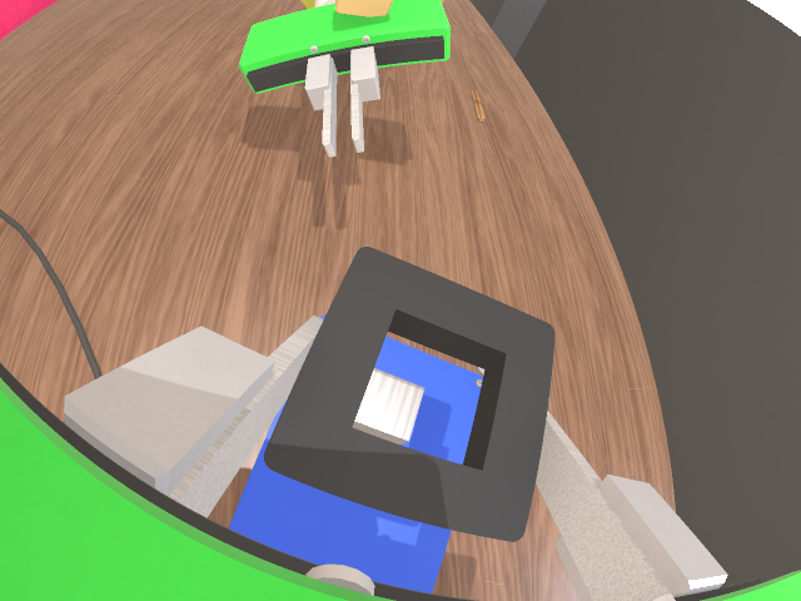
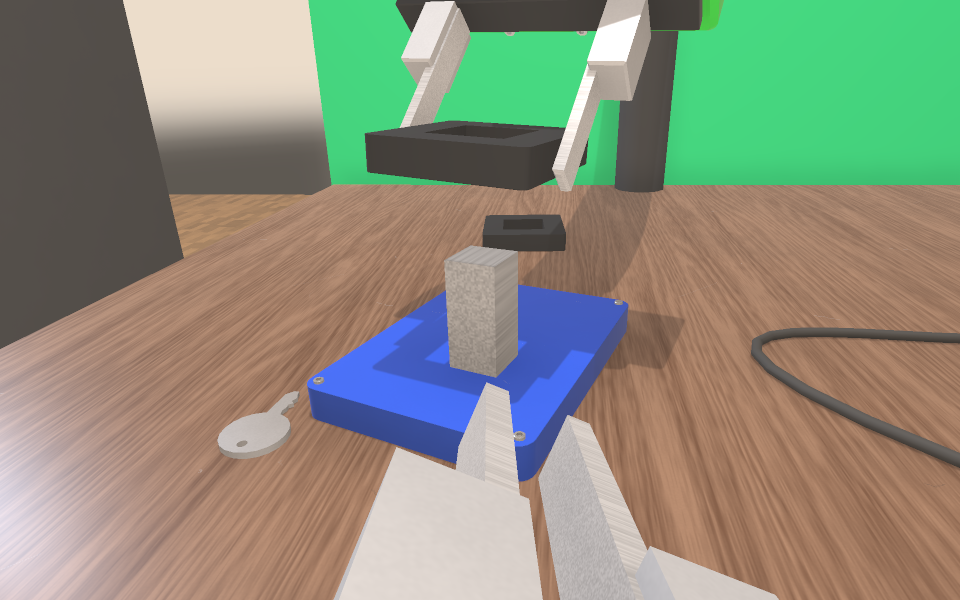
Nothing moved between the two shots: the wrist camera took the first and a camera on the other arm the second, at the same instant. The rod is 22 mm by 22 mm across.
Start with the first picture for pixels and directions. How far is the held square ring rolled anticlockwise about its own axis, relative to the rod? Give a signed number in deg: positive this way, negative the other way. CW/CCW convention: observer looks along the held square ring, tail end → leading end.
0
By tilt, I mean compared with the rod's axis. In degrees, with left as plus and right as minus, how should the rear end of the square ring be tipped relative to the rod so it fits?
-2°
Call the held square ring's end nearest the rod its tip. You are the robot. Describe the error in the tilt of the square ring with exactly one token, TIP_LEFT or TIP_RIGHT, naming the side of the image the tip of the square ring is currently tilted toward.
TIP_RIGHT
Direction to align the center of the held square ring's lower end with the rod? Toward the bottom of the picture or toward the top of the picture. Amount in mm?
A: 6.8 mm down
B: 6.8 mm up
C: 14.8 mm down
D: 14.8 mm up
B
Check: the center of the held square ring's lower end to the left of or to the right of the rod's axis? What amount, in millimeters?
0.1 mm left
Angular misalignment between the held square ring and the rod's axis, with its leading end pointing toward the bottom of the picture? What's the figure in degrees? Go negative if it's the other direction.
0
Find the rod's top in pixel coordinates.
[390, 403]
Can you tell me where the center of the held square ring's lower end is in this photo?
[421, 401]
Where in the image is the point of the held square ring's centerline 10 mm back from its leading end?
[433, 392]
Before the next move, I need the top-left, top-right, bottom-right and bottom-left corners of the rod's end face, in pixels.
[372, 366], [424, 388], [408, 441], [352, 420]
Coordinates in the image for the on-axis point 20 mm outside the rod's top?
[406, 390]
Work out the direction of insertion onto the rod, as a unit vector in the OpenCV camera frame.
[-0.29, 0.47, 0.83]
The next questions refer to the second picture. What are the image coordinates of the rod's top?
[481, 255]
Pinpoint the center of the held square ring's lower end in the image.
[482, 167]
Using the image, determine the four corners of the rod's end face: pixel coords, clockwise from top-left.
[444, 260], [470, 245], [517, 251], [494, 267]
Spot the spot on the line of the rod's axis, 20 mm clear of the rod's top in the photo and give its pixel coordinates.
[480, 206]
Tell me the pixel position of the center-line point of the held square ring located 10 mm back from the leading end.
[483, 141]
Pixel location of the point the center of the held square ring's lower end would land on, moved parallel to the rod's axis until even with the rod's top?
[484, 250]
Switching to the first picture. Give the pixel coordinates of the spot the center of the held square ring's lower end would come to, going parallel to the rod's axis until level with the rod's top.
[389, 421]
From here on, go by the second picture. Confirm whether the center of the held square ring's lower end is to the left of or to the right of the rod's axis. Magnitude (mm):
1.3 mm right
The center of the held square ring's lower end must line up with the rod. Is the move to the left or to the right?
Left
